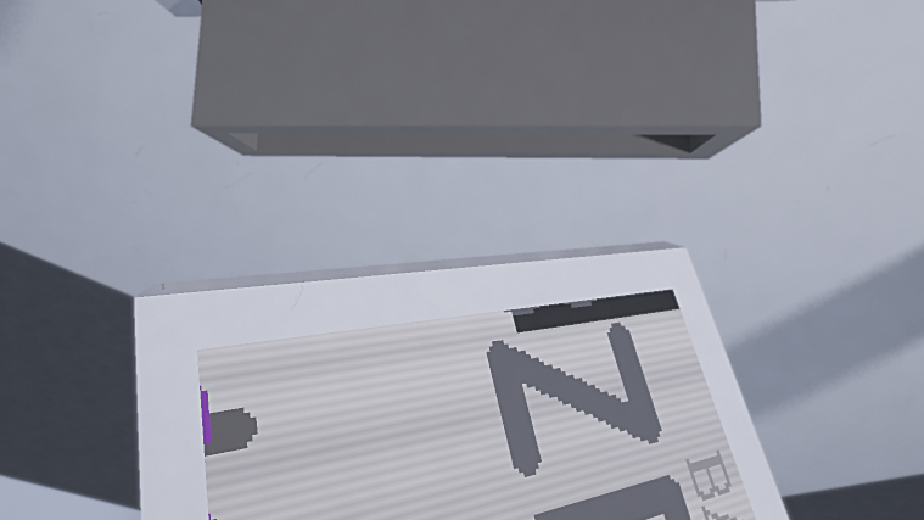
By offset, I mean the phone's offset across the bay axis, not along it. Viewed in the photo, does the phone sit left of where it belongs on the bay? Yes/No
Yes
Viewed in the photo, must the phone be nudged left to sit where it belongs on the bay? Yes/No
No
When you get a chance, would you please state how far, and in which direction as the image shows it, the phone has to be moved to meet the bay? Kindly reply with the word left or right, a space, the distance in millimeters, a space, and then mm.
right 1.2 mm
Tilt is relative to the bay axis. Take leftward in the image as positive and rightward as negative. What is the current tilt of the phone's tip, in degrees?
14°
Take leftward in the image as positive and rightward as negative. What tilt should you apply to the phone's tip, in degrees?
-14°
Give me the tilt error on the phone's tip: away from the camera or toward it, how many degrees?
Away from the camera, 12°
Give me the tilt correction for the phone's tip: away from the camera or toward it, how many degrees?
Toward the camera, 12°
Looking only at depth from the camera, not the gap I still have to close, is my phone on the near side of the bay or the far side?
It's on the near side.
